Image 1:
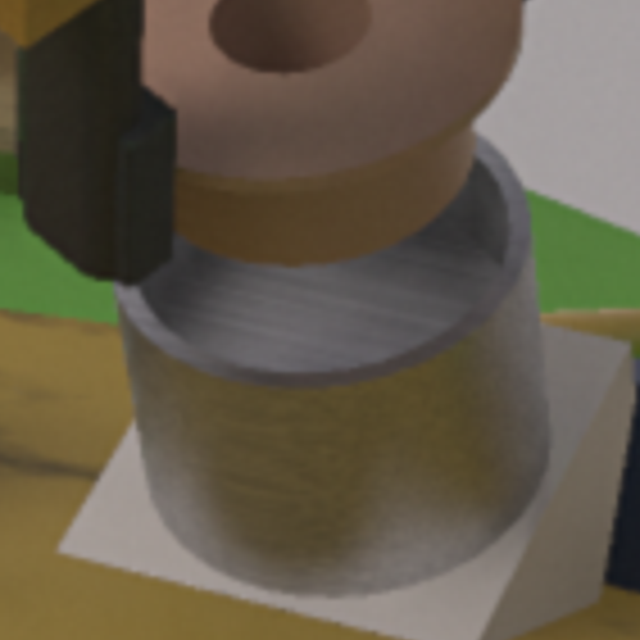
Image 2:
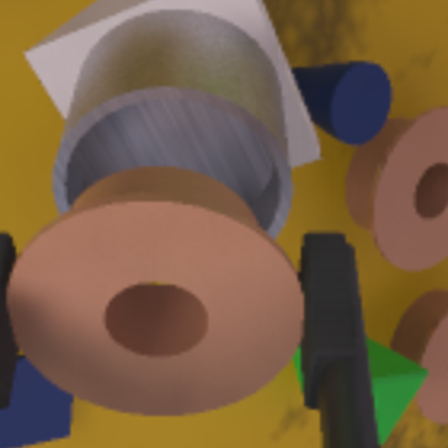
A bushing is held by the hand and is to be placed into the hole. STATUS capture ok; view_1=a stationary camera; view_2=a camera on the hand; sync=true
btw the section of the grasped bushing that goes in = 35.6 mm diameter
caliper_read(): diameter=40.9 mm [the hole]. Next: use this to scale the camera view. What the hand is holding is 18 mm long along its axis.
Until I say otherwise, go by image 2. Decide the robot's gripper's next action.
It's lined up and straight, so guide it straight in.
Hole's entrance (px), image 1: [319, 236]
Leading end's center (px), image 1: [307, 148]
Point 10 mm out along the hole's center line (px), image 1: [310, 168]
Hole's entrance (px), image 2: [172, 194]
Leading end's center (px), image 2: [162, 249]
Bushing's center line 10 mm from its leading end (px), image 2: [159, 286]
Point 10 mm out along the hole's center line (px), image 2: [170, 226]
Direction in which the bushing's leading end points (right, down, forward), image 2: [0.00, -0.65, 0.76]
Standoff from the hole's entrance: 14.7 mm
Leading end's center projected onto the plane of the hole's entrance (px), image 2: [166, 200]
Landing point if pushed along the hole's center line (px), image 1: [320, 249]
